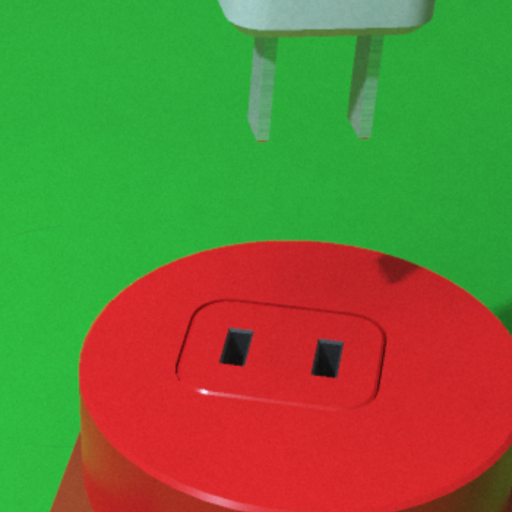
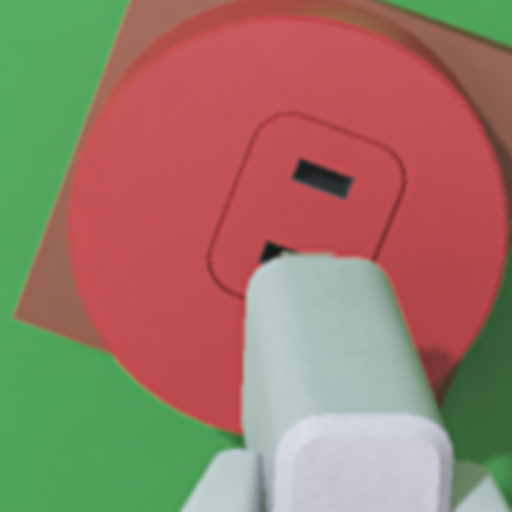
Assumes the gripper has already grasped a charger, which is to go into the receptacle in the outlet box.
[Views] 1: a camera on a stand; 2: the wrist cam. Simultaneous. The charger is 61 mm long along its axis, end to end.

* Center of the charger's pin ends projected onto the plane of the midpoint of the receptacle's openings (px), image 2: (302, 229)
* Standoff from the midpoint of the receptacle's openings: 35.2 mm
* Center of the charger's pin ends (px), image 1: (308, 131)
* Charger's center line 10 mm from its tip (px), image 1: (316, 54)
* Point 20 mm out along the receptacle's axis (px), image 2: (307, 261)
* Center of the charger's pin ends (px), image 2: (304, 306)
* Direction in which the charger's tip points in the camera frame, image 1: [0.00, 0.82, 0.58]
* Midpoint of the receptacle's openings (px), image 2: (306, 220)
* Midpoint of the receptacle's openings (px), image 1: (281, 352)

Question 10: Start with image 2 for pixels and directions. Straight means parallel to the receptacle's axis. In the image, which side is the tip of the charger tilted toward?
Left

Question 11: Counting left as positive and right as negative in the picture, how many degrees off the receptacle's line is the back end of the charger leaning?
-5°

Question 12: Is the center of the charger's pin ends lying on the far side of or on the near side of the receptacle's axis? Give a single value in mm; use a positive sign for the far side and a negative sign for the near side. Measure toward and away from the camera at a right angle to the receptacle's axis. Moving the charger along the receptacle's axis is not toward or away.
1.2

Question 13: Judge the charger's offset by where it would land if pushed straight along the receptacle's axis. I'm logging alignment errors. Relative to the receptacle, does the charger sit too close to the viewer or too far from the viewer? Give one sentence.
It sits too far from the viewer.
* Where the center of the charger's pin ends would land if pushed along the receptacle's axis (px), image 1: (291, 353)
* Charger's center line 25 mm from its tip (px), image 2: (324, 387)

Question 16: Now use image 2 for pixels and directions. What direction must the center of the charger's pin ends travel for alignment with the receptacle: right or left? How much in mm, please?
0.5 mm right

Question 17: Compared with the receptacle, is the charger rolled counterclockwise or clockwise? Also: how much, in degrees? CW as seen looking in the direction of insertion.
19° counterclockwise

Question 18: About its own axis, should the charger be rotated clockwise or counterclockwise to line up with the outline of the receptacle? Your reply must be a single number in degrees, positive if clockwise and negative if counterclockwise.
19
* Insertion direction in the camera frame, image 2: [-0.01, -0.27, 0.96]

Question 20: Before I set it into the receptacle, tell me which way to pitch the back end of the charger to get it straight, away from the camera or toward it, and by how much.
Toward the camera by 3°

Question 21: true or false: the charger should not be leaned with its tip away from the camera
false

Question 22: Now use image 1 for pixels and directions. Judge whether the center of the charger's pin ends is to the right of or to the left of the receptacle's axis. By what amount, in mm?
1.3 mm right

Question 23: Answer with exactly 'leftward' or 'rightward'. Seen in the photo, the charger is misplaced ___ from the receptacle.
rightward
